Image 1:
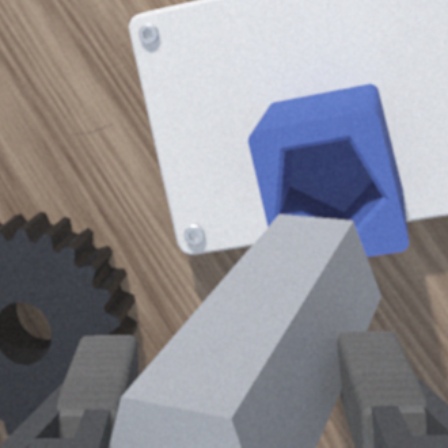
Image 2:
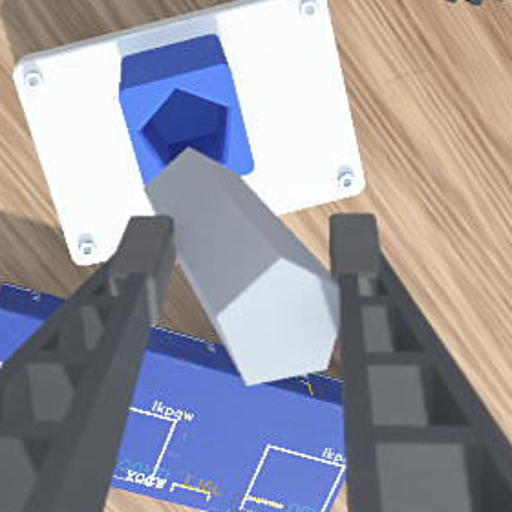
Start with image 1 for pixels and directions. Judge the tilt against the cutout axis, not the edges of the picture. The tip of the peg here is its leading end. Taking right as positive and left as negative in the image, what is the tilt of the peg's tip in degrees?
10°
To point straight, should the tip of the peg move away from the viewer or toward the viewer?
away
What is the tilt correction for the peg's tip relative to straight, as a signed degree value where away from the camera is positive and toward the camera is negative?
+5°
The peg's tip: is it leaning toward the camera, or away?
toward
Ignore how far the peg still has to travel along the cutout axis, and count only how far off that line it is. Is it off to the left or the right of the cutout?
right
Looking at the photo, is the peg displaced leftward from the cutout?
No
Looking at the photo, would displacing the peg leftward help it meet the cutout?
Yes
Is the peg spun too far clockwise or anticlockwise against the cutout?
clockwise
